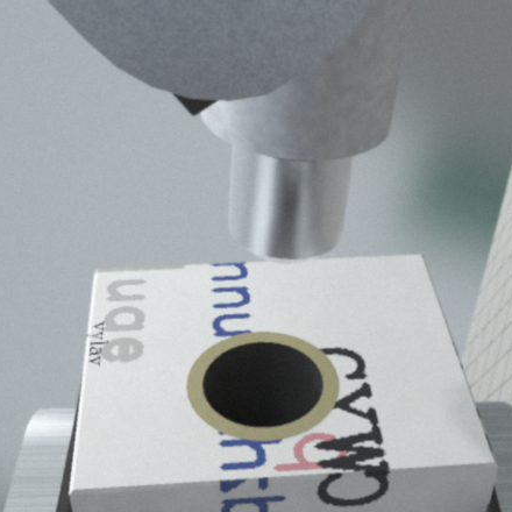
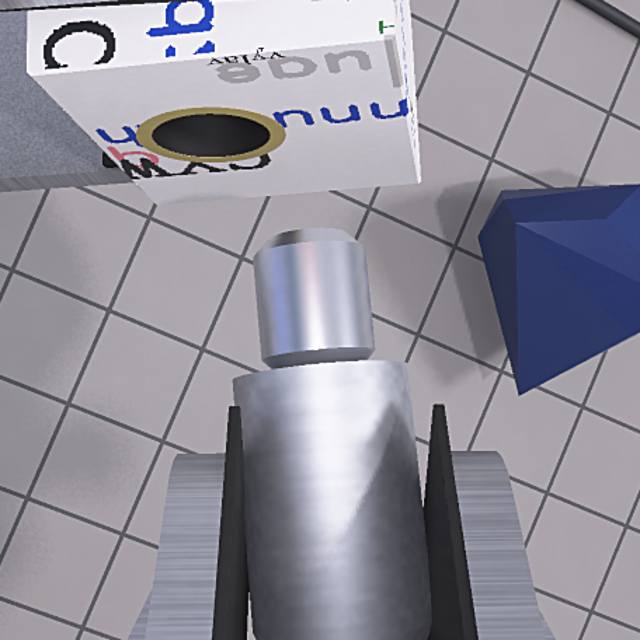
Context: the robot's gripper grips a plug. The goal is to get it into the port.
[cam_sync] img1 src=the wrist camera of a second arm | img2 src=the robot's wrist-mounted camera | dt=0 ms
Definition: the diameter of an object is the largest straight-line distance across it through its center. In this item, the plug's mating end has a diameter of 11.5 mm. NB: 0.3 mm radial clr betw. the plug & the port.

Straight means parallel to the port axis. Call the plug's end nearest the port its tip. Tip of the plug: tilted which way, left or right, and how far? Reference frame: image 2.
3° to the left

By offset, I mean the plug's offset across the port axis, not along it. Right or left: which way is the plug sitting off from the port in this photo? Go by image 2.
right

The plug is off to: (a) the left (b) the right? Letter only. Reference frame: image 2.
b

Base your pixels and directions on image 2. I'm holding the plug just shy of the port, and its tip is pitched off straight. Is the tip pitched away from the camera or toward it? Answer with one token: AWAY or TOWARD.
TOWARD

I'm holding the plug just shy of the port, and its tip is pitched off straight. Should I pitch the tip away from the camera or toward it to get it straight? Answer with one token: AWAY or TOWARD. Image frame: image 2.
AWAY

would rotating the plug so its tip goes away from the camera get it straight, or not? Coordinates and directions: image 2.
yes

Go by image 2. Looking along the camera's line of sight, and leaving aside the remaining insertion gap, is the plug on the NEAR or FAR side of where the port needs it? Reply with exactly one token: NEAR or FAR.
FAR

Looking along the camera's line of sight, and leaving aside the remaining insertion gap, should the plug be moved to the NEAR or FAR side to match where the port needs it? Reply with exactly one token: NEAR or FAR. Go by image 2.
NEAR

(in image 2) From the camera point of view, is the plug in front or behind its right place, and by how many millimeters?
Behind, 1.0 mm
